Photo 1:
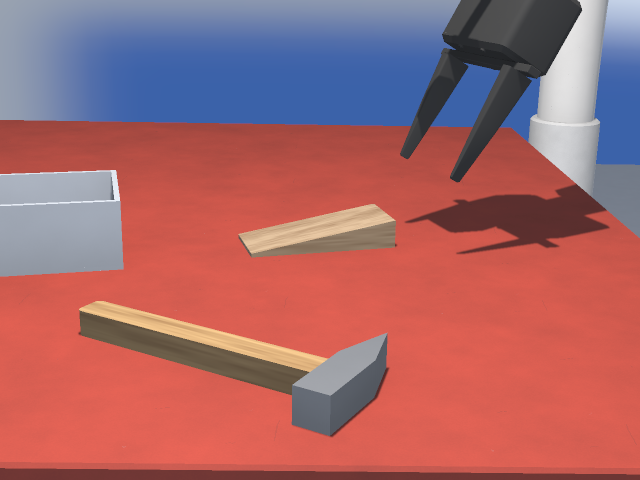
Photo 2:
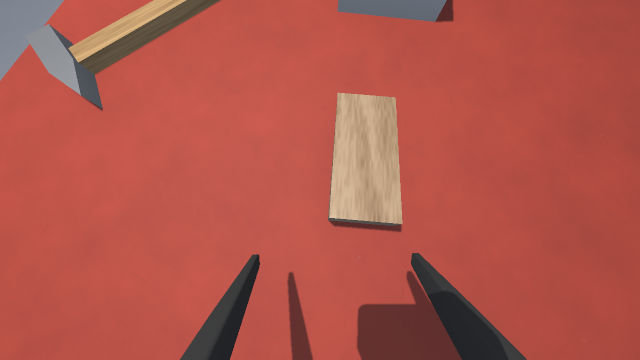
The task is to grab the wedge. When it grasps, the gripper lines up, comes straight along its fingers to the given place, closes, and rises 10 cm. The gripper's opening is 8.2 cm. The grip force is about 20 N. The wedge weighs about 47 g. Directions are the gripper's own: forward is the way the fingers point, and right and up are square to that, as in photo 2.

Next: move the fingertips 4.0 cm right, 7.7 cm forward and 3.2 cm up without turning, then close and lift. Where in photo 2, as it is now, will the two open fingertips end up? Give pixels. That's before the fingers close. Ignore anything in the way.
(327, 168) and (428, 168)

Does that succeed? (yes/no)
yes
